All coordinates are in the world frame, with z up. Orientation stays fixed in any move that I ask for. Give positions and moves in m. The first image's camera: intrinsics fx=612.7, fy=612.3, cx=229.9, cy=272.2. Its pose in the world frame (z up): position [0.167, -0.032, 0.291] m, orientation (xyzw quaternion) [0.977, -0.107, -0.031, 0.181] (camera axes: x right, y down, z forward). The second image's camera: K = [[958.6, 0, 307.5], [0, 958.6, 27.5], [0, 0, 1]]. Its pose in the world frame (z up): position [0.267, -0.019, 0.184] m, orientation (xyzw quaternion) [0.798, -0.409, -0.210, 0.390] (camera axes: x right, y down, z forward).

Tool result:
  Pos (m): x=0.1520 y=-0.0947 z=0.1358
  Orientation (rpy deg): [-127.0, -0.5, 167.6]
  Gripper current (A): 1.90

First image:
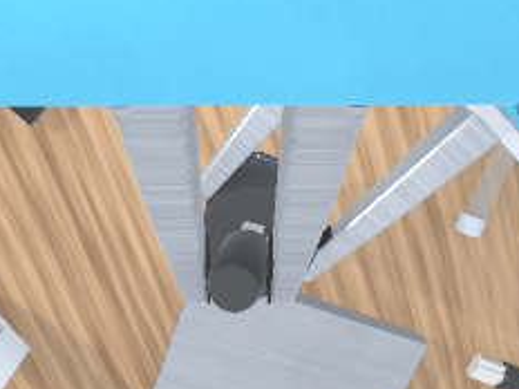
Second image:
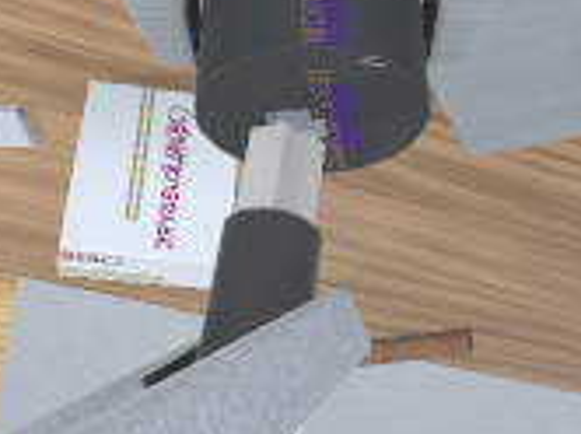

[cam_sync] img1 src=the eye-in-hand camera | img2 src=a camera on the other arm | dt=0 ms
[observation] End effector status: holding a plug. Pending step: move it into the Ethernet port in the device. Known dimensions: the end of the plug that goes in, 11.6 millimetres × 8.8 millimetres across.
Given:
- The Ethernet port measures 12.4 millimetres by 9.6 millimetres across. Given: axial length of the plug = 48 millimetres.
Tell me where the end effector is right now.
x=0.1520 y=-0.0947 z=0.1358
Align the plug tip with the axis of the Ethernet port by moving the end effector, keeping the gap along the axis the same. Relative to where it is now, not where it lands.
x=-0.0035 y=-0.0029 z=0.0000
